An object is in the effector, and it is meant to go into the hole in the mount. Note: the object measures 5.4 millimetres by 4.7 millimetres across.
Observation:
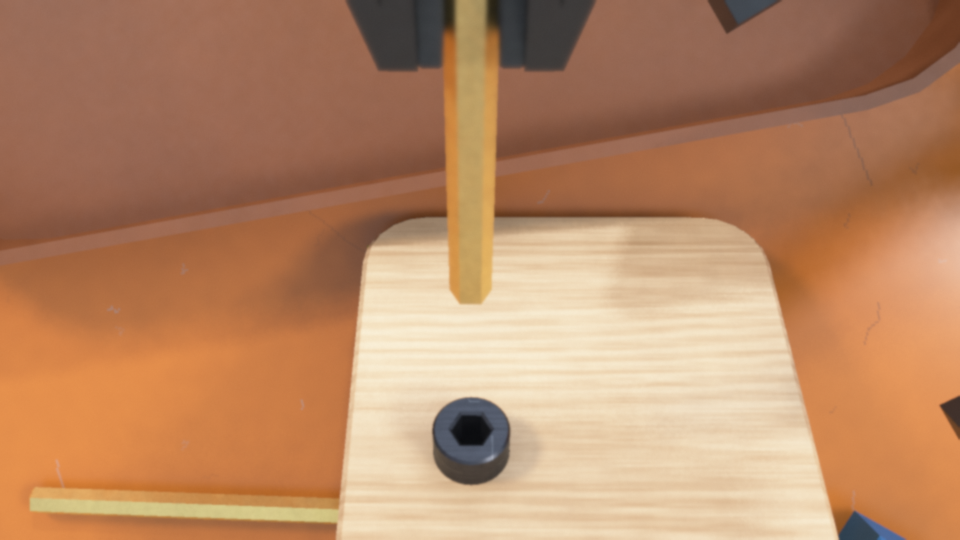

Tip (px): (470, 291)
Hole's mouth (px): (471, 428)
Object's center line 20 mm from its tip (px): (470, 182)
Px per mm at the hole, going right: 6.7
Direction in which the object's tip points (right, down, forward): [0.00, 0.62, 0.79]
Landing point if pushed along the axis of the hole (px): (471, 414)
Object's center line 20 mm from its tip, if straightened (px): (469, 178)
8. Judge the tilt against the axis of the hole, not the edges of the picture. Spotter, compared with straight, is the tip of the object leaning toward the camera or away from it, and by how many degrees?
Away from the camera, 2°
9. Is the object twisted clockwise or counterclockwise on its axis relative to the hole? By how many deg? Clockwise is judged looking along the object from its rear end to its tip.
0 degrees
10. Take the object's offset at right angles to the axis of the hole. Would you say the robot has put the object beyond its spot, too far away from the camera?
Yes
